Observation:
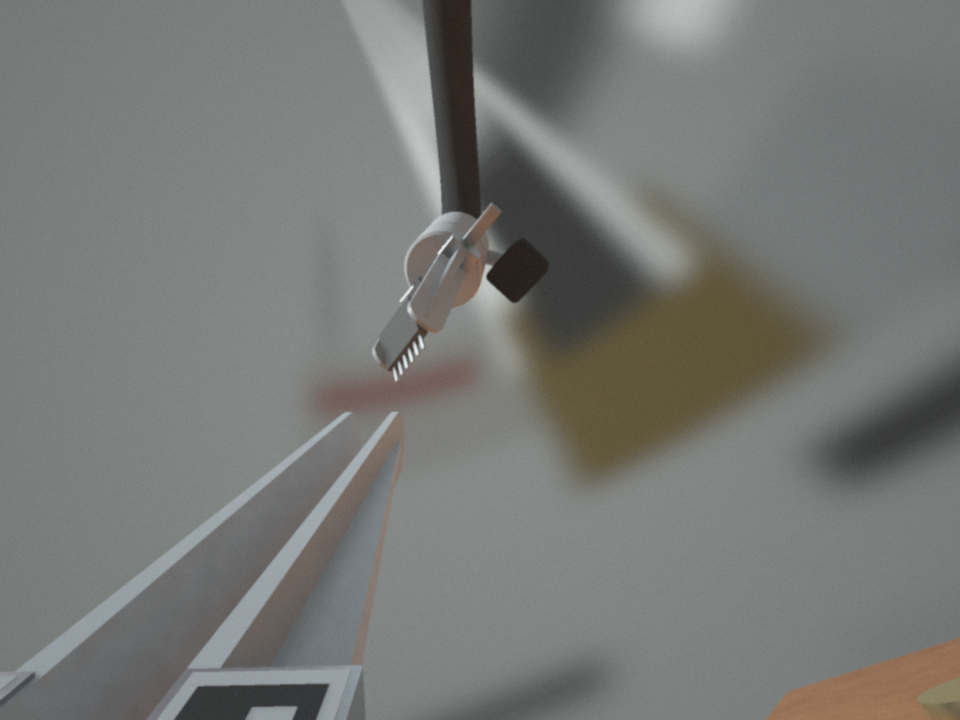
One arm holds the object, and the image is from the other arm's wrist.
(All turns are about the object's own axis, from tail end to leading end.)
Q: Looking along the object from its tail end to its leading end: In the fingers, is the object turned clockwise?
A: yes
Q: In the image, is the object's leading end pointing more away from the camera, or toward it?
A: toward
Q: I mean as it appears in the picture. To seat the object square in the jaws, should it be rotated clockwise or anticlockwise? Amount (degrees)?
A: clockwise, 3°
